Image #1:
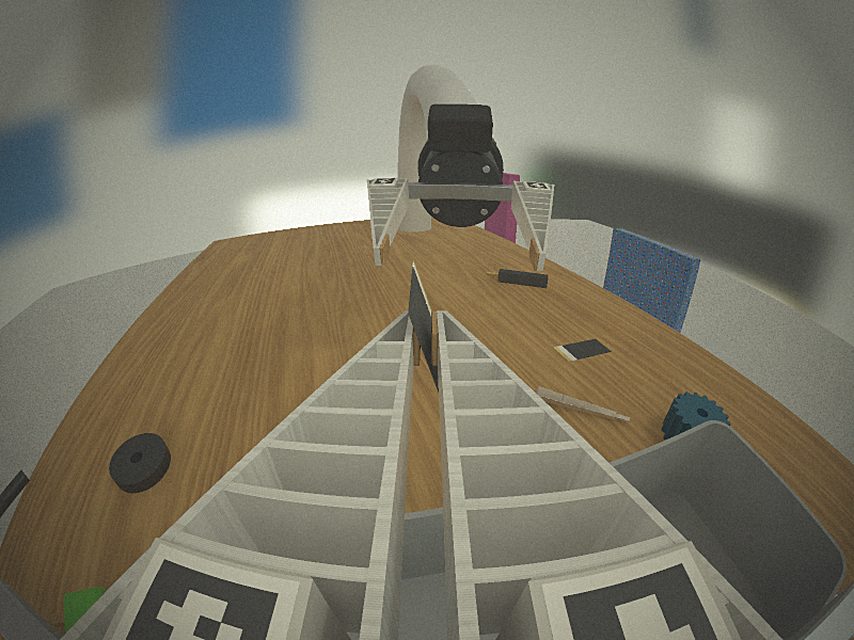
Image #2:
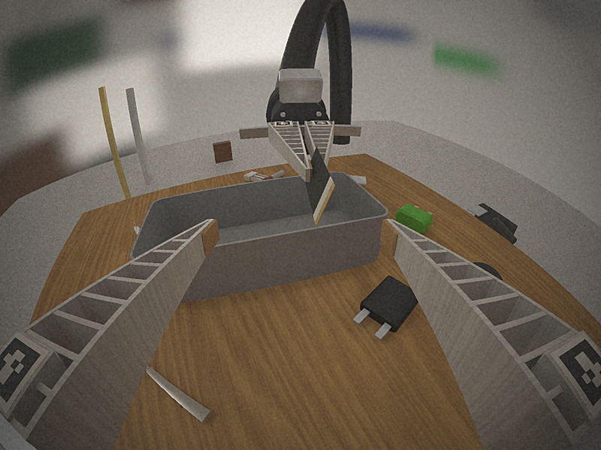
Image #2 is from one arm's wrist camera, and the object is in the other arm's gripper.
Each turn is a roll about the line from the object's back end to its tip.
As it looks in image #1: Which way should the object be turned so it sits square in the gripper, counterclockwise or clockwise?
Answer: Clockwise
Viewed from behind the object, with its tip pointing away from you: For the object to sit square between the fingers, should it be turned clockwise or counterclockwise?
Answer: Clockwise
